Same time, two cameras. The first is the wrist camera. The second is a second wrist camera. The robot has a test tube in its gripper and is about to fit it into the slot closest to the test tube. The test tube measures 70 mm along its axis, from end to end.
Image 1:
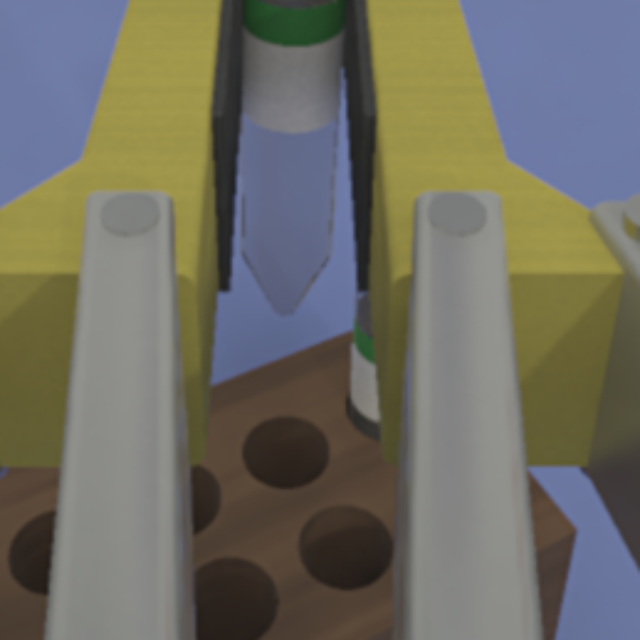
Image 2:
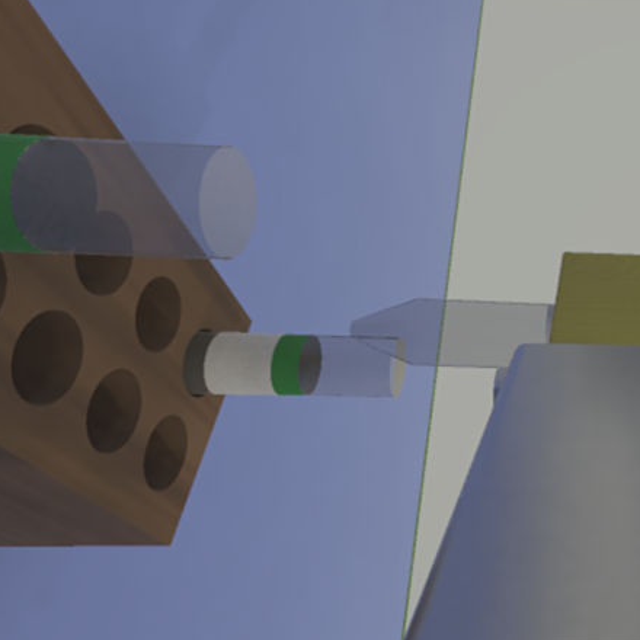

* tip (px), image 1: (284, 308)
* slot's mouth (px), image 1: (286, 451)
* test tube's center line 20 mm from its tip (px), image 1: (287, 196)
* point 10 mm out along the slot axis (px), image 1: (286, 408)
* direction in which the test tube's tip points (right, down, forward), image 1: [-0.03, 0.86, 0.51]
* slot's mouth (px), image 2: (159, 314)
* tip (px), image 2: (352, 329)
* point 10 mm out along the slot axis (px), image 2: (217, 315)
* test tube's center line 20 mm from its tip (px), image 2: (465, 333)
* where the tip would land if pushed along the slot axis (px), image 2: (146, 323)
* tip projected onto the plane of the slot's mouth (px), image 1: (283, 471)

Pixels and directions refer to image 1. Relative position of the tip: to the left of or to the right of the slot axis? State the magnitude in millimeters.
0.4 mm left

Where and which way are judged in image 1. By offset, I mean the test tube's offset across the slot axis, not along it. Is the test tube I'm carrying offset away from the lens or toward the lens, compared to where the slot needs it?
It's offset toward the lens.

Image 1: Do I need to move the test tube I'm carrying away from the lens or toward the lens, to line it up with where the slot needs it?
I need to move it away from the lens.

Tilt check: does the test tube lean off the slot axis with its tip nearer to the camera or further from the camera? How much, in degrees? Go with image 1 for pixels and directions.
1° nearer

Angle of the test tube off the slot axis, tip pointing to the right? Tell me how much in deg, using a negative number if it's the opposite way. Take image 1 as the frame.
-1

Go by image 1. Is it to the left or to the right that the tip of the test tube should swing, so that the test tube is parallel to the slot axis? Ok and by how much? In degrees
1° right
